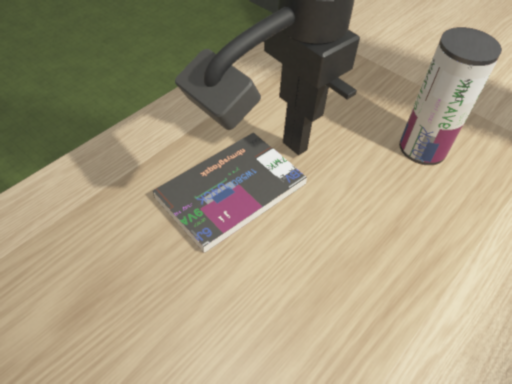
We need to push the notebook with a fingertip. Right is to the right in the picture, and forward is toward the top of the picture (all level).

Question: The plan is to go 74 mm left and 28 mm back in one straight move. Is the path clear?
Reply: No.
